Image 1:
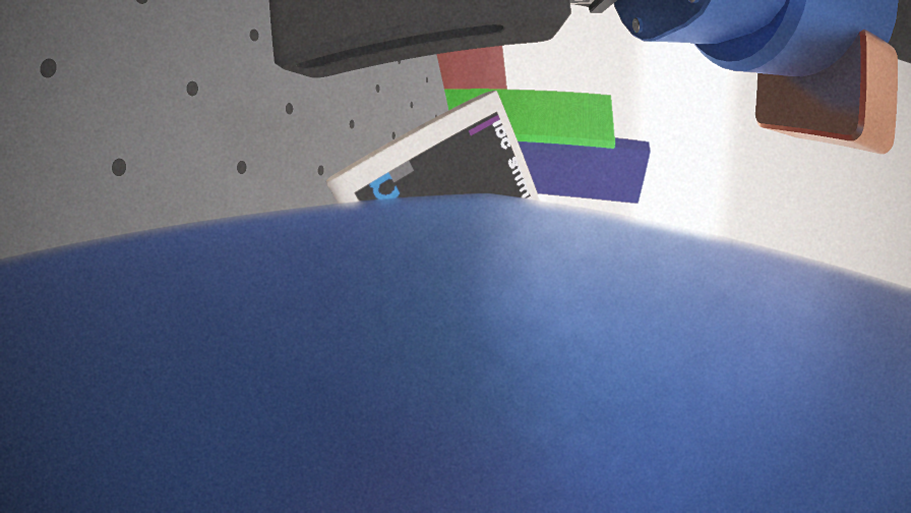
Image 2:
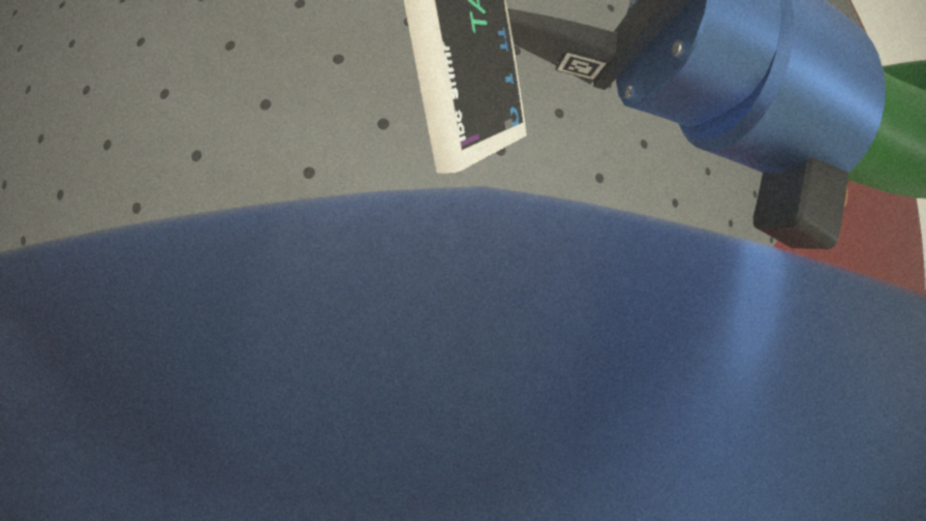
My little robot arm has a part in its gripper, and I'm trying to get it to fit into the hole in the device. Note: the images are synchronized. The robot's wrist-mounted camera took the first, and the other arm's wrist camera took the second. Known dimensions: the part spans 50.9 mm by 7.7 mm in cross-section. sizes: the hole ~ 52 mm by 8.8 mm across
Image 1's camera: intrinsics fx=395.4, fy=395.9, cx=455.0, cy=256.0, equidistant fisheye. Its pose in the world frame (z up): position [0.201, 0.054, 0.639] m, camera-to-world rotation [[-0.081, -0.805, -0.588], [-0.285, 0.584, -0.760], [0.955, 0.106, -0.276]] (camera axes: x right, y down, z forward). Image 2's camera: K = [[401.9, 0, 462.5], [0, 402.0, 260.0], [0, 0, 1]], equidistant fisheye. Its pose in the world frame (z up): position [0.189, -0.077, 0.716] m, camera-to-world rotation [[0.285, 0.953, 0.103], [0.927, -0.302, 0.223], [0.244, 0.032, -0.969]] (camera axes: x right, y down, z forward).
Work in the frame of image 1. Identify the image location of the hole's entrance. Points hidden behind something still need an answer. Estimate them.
(395, 44)
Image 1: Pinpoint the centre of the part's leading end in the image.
(415, 129)
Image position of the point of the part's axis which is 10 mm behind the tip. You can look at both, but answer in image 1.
(432, 164)
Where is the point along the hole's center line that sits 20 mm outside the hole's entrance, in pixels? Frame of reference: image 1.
(406, 123)
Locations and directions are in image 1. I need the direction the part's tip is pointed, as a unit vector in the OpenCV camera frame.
[-0.40, -0.80, -0.44]
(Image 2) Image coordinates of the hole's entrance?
(494, 221)
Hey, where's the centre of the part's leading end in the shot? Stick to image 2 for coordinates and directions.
(488, 150)
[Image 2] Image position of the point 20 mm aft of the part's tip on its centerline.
(478, 86)
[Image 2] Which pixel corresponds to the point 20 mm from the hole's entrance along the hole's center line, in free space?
(498, 157)
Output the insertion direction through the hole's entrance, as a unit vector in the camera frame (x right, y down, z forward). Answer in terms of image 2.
[-0.05, 0.98, 0.18]
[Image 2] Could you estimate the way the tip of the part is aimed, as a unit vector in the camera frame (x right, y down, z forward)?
[0.17, 0.89, 0.43]
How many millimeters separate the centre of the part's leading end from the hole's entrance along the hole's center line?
21.8 mm
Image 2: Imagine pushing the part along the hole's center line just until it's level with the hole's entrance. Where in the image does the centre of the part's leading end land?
(484, 220)
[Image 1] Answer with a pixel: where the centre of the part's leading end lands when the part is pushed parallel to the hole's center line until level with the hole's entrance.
(403, 46)
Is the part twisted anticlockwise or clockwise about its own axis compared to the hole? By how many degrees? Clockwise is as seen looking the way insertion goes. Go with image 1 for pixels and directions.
31 degrees clockwise
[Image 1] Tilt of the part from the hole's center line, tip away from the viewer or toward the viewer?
Toward
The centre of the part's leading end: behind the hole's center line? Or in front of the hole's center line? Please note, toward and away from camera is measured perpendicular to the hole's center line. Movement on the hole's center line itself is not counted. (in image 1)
Behind
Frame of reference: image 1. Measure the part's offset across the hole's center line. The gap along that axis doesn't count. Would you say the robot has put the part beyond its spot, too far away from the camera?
Yes
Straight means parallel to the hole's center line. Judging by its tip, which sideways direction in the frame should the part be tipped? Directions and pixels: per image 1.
Right
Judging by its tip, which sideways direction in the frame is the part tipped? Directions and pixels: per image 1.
Left
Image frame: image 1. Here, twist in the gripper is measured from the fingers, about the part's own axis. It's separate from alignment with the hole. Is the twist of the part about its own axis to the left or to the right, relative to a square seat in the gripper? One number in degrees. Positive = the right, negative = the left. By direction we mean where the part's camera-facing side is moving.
+36
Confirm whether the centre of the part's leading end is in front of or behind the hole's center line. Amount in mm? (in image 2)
1.6 mm in front
